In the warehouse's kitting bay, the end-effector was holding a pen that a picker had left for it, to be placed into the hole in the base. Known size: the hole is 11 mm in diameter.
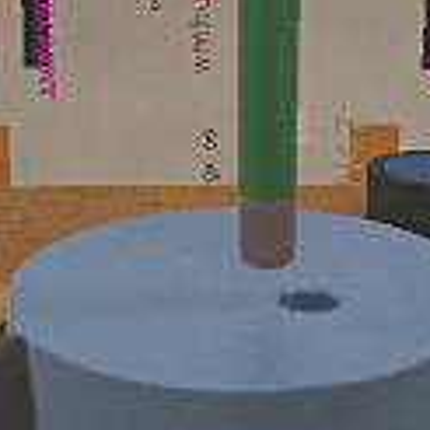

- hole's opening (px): (309, 298)
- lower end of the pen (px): (267, 260)
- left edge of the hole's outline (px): (278, 297)
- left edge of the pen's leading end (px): (244, 260)
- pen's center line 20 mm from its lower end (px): (267, 148)
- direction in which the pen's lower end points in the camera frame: [-0.04, 0.90, 0.42]
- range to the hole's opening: 19.5 cm
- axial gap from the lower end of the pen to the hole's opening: 0.7 cm
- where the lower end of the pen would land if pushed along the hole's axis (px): (266, 300)
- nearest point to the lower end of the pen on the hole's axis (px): (310, 258)
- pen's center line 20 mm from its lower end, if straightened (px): (269, 147)
